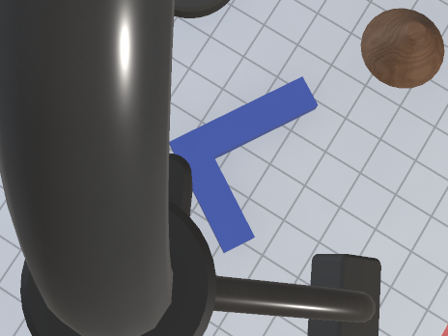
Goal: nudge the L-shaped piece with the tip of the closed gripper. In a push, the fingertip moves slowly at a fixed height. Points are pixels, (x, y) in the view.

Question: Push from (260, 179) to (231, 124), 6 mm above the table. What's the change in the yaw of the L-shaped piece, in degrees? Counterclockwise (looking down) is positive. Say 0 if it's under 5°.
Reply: 14
